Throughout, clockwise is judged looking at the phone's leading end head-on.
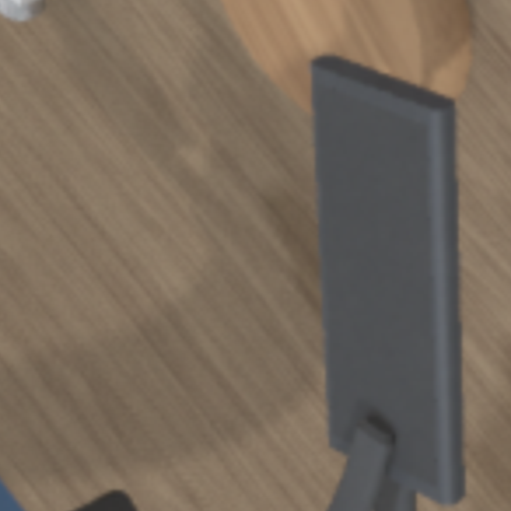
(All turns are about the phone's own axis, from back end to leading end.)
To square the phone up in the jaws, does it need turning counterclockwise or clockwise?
counterclockwise
